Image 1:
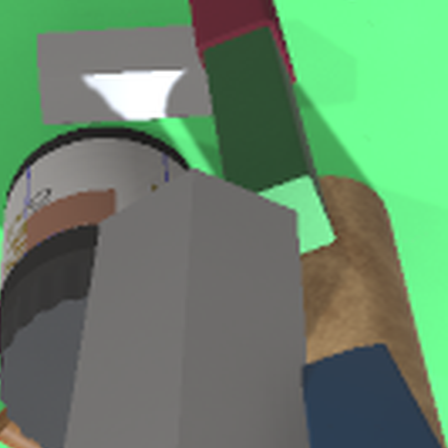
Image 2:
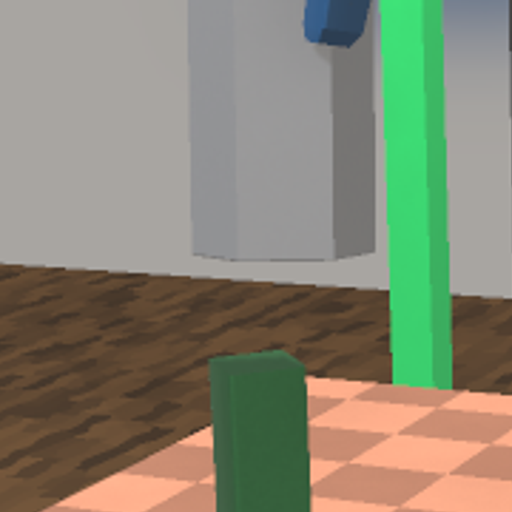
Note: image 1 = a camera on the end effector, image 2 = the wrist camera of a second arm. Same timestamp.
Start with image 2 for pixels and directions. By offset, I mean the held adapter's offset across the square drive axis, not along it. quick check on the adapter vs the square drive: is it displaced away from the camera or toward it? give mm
away from the camera, 9.3 mm
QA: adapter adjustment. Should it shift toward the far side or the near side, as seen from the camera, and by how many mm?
Near side, 9.3 mm
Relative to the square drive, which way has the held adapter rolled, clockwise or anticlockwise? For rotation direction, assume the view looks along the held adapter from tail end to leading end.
anticlockwise
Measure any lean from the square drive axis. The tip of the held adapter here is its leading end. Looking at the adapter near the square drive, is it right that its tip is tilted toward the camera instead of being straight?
Yes
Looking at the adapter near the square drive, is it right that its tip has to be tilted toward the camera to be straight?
No
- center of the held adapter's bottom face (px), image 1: (203, 261)
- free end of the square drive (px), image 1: (282, 223)
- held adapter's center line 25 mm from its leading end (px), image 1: (196, 424)
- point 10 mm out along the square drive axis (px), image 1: (294, 276)
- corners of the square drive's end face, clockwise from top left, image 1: (226, 205), (308, 174), (336, 241), (256, 269)
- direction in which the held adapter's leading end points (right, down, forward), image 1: [0.04, -0.54, 0.84]
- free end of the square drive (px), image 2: (256, 362)
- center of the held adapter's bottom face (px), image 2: (284, 254)
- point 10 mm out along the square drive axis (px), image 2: (252, 280)
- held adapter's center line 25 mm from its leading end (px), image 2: (281, 49)
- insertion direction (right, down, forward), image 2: [0.04, 0.98, 0.19]
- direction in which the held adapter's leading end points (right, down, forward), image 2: [0.01, 1.00, 0.10]
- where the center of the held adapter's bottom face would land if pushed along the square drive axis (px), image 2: (288, 342)
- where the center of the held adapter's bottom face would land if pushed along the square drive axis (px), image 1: (195, 202)
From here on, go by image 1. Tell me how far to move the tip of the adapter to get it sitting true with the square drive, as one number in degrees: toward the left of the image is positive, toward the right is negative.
5°
